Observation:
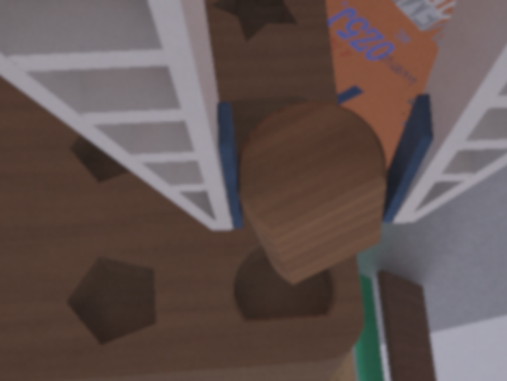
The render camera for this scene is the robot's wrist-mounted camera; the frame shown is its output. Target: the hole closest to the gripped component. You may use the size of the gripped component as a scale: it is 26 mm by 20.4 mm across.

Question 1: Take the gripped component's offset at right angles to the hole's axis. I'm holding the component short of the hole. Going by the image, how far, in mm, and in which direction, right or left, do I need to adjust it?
6.3 mm, left
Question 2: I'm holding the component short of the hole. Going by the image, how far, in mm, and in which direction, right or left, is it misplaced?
6.3 mm, right
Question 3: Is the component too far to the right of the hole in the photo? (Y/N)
Y
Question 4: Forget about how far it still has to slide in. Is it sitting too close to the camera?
No
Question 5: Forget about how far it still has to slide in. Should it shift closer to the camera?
Yes
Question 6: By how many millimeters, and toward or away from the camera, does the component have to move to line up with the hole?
2.2 mm toward the camera.
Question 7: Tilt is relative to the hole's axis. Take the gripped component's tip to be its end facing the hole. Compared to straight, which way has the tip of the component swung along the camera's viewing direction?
Away from the camera
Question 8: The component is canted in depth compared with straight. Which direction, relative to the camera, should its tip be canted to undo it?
Toward the camera
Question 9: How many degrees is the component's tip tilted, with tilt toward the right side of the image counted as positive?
8.1°
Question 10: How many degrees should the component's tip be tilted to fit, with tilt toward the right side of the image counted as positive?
-8.1°
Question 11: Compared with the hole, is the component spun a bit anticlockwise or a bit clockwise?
anticlockwise
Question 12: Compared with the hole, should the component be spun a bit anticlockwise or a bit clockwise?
clockwise
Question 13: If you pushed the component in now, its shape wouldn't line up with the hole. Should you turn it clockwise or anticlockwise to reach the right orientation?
Turn it clockwise.
